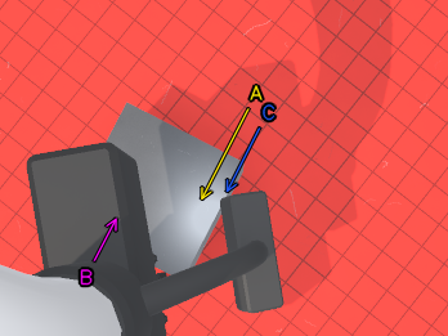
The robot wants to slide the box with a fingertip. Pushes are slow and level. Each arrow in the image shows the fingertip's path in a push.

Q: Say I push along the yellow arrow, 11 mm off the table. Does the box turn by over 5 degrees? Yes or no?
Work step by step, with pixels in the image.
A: The push goes from [248, 108] to [201, 198].
In the image, it goes mostly down.
The center of mass is at [160, 194].
The push's line passes right of the center of mass.
Pushing down, right of the center of mass, turns it clockwise.
Answer: Yes
